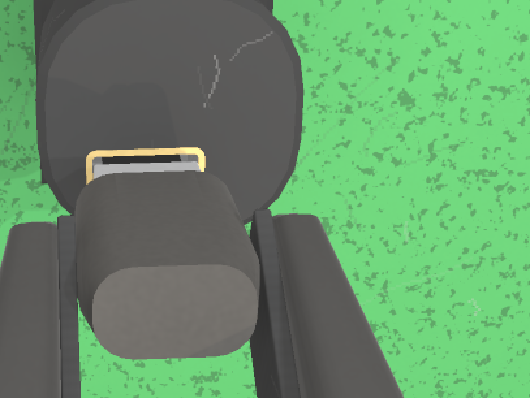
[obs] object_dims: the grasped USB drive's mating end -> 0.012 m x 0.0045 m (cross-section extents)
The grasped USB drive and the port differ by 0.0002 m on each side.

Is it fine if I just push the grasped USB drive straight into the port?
Yes. It's lined up and straight, so push it straight in.
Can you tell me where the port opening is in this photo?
(145, 175)
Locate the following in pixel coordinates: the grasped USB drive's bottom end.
(145, 181)
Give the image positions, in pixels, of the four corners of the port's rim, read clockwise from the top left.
(92, 156), (198, 153), (197, 193), (93, 196)
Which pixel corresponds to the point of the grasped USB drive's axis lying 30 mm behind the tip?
(168, 284)
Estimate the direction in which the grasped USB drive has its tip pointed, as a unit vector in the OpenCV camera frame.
[-0.02, -0.41, 0.91]
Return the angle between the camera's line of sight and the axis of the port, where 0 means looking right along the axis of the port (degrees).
18 degrees
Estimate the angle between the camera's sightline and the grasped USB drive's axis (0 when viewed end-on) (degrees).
19 degrees
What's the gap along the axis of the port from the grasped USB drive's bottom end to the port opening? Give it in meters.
0.0023 m
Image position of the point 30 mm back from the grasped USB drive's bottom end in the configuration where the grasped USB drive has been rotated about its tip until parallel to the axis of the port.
(168, 284)
